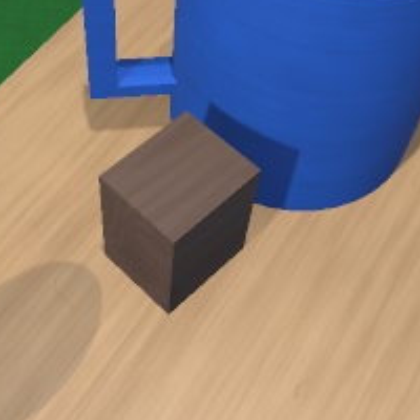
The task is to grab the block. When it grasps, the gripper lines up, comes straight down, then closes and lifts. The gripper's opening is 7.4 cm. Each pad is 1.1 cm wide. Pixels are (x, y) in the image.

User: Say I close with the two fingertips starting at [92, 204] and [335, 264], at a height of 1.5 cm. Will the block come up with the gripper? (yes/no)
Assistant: yes
